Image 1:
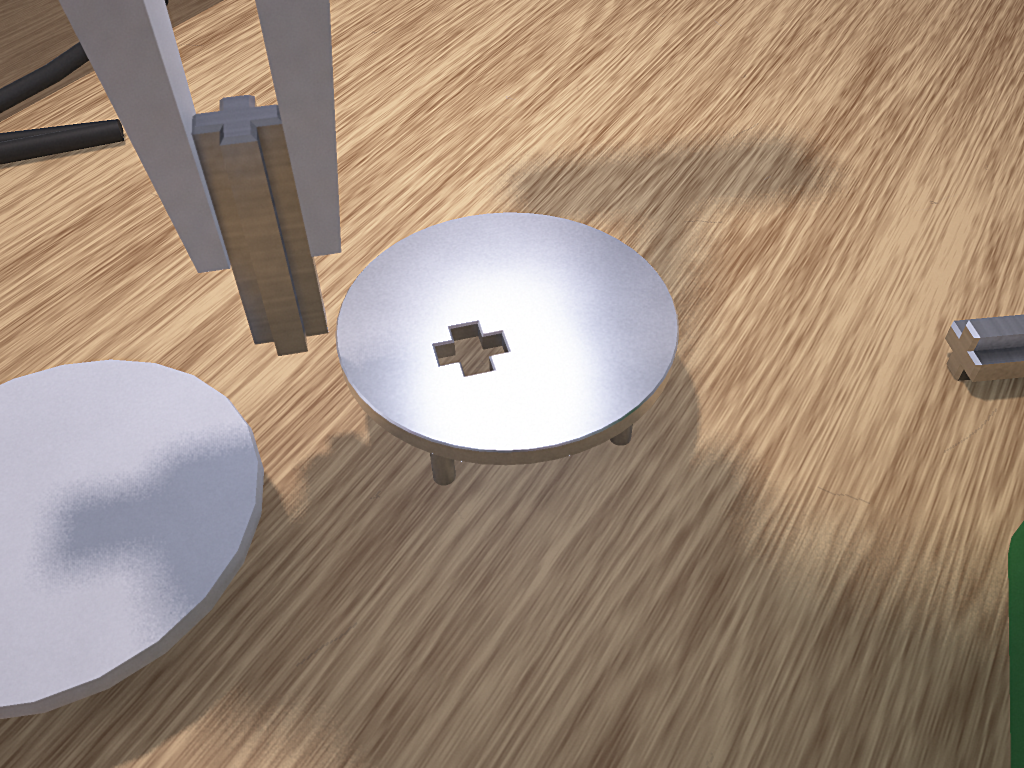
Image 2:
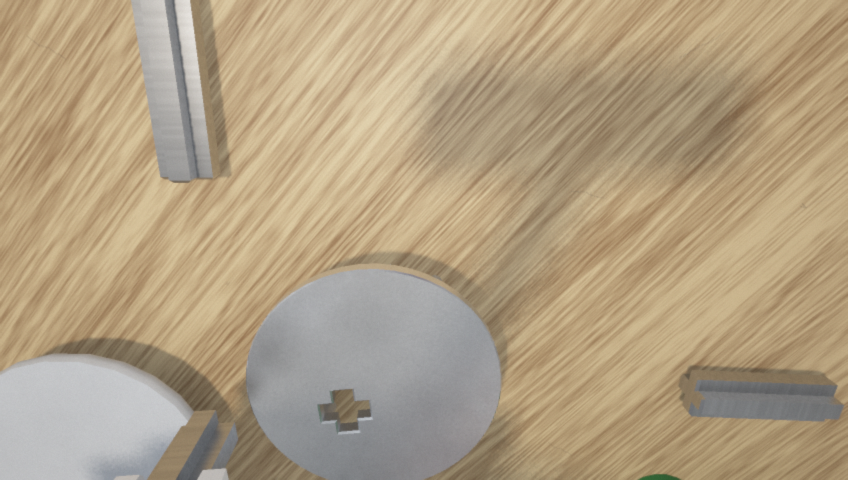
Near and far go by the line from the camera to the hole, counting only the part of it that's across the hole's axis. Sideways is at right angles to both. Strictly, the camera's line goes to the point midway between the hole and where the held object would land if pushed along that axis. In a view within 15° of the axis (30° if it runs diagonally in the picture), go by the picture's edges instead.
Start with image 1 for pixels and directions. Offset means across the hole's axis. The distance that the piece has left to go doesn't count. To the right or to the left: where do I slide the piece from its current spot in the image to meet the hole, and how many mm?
To the right, 36 mm

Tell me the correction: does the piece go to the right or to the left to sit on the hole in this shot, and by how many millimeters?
To the right, 36 millimeters

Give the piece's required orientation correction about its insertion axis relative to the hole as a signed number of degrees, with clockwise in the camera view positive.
-2°

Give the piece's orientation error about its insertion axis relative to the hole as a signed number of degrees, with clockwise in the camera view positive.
2°

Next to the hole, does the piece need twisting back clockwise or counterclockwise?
counterclockwise
